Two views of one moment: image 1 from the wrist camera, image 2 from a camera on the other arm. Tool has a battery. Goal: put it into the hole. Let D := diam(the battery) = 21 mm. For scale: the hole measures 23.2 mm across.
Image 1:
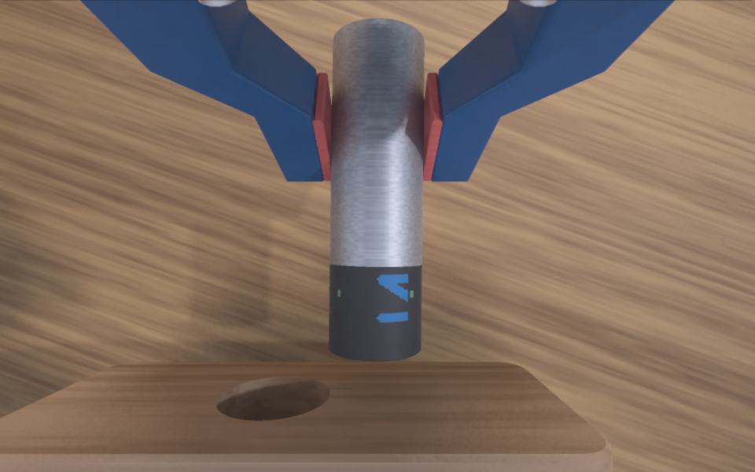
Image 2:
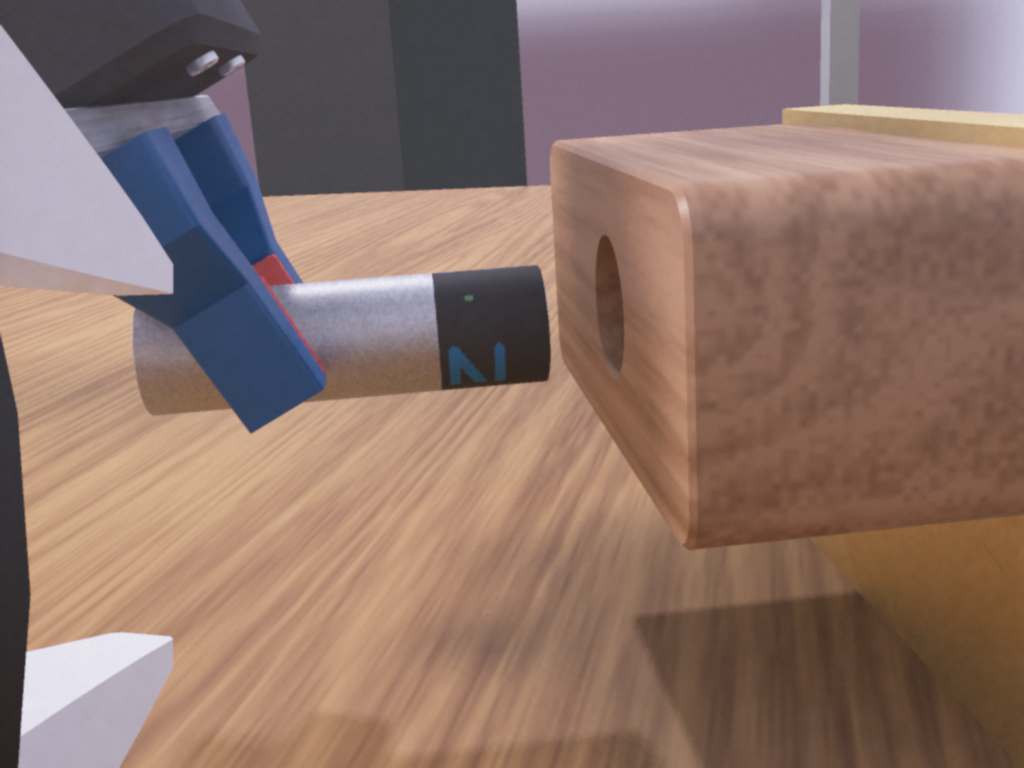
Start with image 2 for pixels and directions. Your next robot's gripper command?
Move the battery 1.8 mm toward the top of the picture and 21.9 mm toward the viewer. Then slide it straight in.
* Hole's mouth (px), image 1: [275, 395]
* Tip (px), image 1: [374, 348]
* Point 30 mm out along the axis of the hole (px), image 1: [275, 252]
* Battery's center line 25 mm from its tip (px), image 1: [376, 238]
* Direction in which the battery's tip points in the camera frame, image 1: [-0.01, 1.00, -0.01]
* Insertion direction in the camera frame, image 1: [0.00, 1.00, -0.01]
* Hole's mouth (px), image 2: [609, 306]
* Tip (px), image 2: [543, 323]
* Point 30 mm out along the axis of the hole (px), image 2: [422, 322]
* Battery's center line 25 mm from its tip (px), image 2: [404, 334]
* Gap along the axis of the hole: 8.1 mm
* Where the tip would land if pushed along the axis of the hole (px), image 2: [587, 319]
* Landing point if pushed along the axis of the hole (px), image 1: [374, 384]

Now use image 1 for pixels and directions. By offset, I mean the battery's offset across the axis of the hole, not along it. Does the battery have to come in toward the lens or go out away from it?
in

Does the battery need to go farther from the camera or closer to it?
Closer to the camera, by 3.8 mm.

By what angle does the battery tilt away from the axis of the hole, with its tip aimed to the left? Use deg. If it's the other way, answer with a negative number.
+1
